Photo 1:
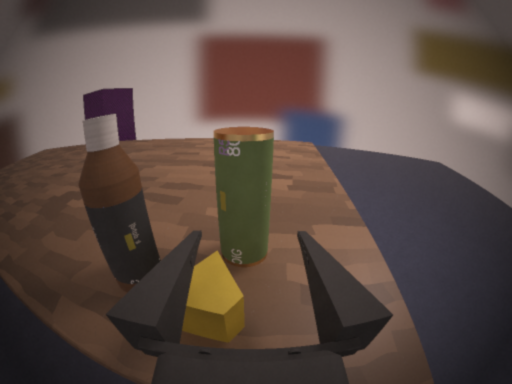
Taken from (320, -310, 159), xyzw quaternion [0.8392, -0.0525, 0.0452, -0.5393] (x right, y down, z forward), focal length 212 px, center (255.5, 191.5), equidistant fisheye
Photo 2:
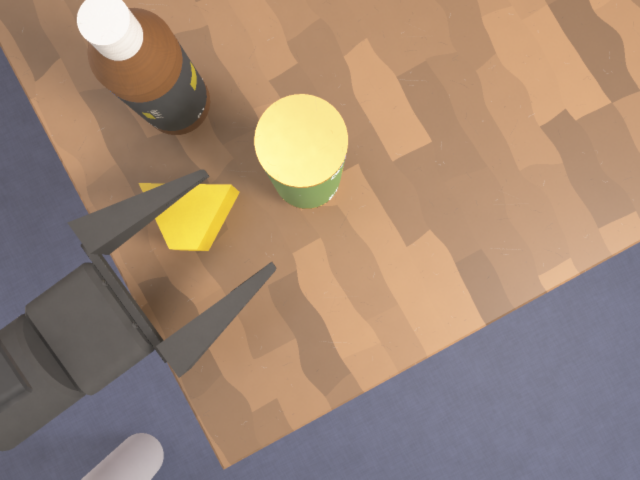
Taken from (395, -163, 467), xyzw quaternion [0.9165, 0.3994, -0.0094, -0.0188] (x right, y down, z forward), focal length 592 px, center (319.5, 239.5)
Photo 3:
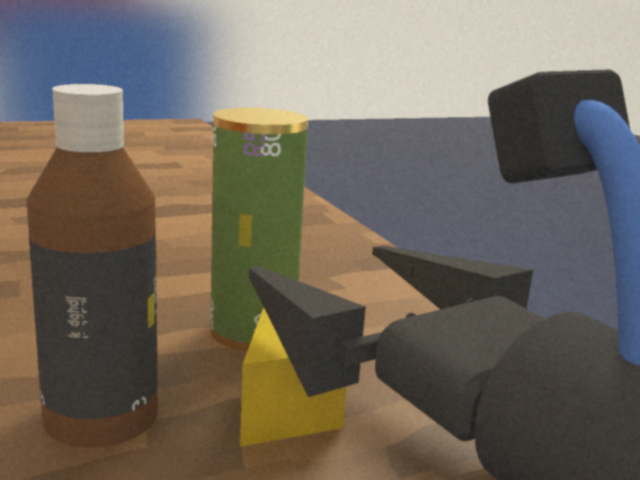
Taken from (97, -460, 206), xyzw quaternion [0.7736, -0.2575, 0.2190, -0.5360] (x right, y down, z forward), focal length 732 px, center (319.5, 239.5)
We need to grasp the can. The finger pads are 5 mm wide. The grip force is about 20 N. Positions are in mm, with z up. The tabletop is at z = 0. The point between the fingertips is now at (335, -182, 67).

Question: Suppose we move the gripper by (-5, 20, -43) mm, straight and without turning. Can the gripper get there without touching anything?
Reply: No

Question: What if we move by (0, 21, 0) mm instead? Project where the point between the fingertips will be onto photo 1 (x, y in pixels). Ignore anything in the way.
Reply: (246, 218)

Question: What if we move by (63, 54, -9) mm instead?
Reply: (304, 205)

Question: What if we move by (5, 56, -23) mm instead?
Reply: (248, 220)

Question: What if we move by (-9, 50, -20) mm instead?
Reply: (234, 221)

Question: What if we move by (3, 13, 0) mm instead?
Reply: (251, 223)

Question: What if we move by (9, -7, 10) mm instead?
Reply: (263, 226)

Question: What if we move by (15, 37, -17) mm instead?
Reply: (260, 224)

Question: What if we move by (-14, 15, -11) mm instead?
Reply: (230, 235)
